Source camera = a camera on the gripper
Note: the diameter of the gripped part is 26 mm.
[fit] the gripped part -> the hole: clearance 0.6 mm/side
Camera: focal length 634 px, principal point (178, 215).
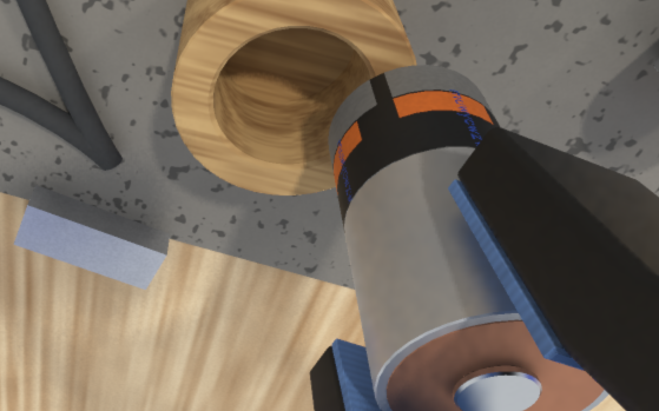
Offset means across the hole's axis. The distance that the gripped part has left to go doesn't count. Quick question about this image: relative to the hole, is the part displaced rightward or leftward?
It's displaced rightward.
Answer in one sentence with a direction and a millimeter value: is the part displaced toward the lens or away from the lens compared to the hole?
It is displaced 9.4 mm away from the lens.
